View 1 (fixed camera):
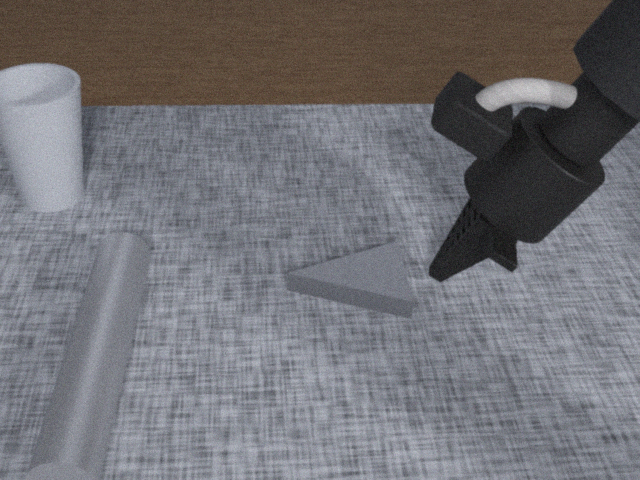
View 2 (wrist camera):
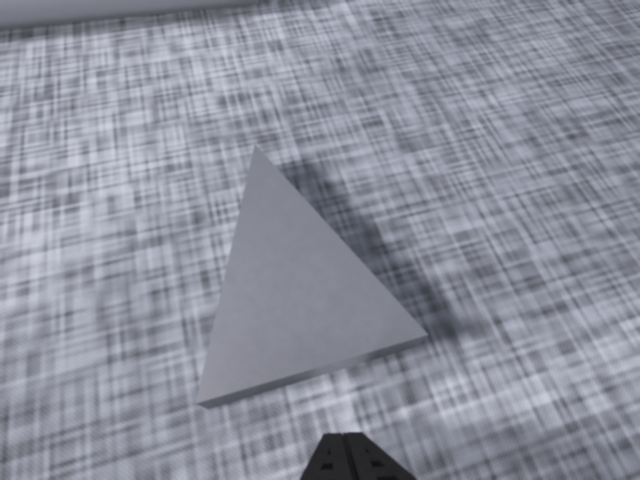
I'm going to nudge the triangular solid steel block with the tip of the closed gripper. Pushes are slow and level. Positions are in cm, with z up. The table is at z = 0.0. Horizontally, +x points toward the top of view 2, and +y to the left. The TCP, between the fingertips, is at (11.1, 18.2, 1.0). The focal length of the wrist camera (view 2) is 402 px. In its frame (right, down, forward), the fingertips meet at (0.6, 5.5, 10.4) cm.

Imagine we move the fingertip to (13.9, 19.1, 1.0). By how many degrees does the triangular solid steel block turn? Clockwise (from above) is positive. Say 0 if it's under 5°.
0
